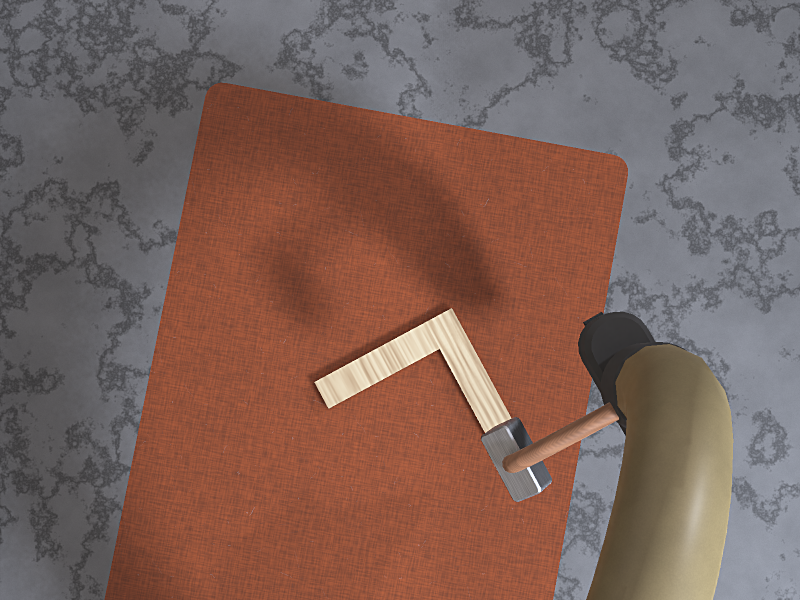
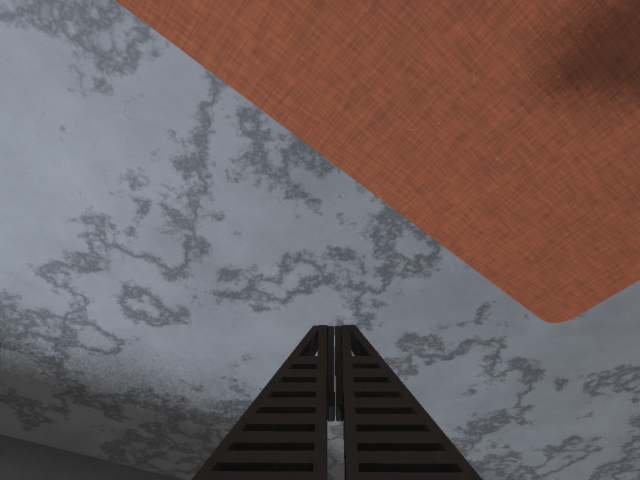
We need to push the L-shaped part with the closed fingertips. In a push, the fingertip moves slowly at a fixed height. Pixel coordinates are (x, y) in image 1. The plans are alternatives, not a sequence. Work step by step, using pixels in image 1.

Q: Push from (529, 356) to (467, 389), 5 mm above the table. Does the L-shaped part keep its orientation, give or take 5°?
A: Center of mass: (432, 376)
Looking along the push, its line passes 28 mm left of the center of mass.
Pushing on the left turns it clockwise.
Answer: No.

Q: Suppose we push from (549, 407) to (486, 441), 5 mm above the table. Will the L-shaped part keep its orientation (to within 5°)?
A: Center of mass: (432, 376)
Looking along the push, its line passes 80 mm left of the center of mass.
Pushing on the left turns it clockwise.
Answer: No

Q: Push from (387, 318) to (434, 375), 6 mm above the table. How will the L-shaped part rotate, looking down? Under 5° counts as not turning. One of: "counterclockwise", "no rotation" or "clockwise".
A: Center of mass: (432, 376)
Looking along the push, its line passes 2 mm left of the center of mass.
That leaves almost no lever to turn it.
Answer: no rotation
